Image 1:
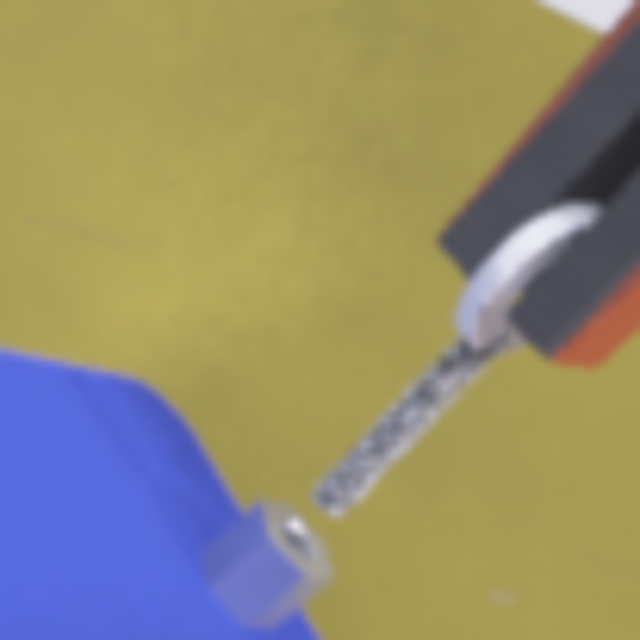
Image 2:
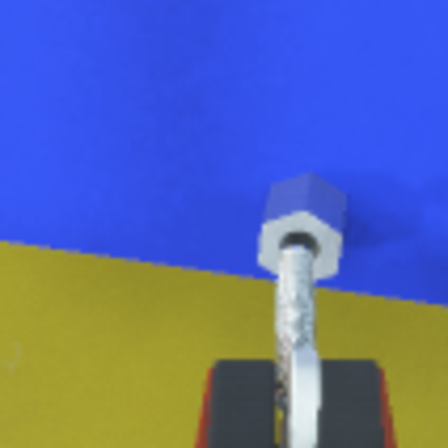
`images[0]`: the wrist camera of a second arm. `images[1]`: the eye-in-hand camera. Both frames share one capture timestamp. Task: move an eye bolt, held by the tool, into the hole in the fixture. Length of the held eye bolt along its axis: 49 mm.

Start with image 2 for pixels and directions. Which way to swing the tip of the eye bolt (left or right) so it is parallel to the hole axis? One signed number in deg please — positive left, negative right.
-5.8
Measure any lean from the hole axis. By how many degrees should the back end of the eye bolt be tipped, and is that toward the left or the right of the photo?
5.8°, toward the left.
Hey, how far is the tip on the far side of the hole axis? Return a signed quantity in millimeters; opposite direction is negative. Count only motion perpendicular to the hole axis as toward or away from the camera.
-3
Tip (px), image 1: x=326, y=503
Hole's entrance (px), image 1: x=297, y=539
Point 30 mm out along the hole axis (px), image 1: x=473, y=391
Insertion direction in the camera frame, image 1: [-0.66, 0.63, 0.40]
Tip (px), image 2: x=295, y=259
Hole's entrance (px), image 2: x=299, y=249
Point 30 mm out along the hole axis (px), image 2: x=276, y=377
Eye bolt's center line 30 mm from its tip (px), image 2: x=295, y=396
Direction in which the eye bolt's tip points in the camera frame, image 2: [0.00, -0.50, 0.87]
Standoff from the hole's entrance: 7 mm
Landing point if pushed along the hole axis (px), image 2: x=301, y=231
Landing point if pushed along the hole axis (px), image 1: x=284, y=538
